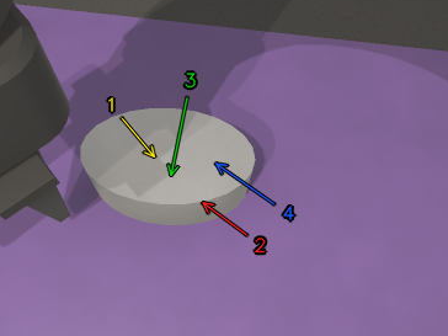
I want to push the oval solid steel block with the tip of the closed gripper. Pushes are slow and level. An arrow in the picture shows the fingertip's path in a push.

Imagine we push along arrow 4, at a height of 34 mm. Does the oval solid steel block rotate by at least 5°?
Yes.
